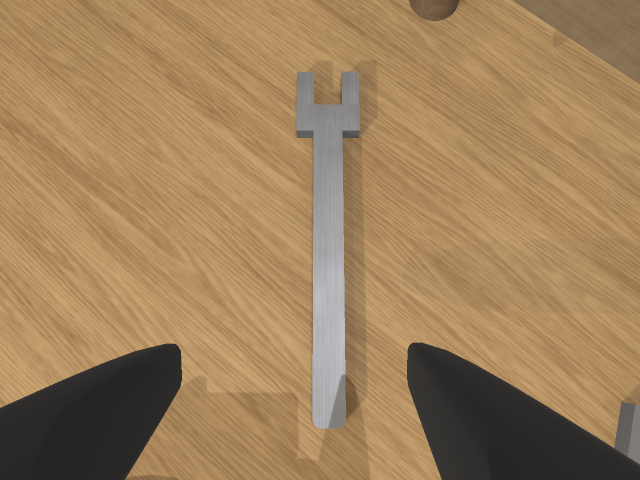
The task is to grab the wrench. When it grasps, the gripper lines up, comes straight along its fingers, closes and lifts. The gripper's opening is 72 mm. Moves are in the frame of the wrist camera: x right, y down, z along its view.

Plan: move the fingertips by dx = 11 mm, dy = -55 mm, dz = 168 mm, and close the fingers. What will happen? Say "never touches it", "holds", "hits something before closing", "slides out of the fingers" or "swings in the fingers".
never touches it
